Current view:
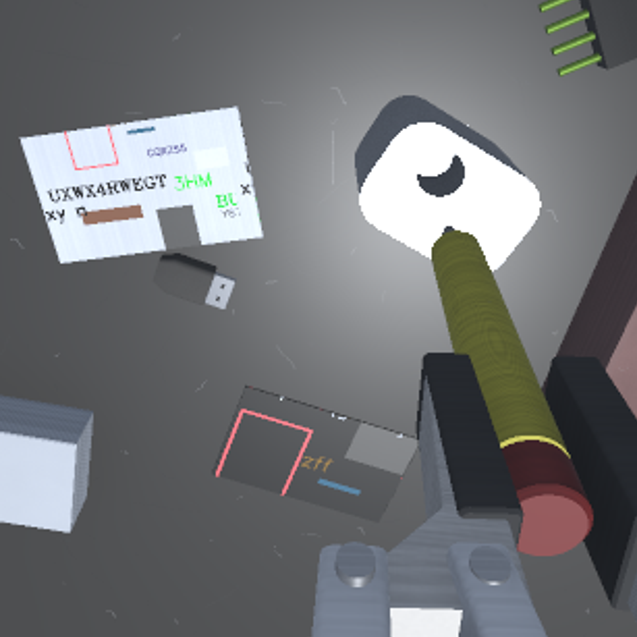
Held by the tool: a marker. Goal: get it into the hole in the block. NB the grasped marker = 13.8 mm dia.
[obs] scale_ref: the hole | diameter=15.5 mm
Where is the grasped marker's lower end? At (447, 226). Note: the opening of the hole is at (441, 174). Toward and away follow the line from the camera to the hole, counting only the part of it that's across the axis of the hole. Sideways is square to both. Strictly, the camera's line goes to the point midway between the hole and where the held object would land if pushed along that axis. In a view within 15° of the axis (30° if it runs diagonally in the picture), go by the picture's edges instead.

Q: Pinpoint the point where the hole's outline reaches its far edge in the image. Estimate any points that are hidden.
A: (450, 194)

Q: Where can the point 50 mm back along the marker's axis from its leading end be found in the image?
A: (476, 314)

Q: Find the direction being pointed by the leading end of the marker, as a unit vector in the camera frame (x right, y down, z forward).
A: [0.07, -0.37, 0.93]

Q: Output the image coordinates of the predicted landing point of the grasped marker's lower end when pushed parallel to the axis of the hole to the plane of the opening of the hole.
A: (438, 206)

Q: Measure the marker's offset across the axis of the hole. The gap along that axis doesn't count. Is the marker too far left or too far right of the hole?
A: left

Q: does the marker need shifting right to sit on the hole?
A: yes

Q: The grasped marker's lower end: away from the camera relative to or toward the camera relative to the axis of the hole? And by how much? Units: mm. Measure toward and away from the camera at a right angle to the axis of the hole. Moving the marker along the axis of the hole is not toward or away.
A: Away, 9.6 mm
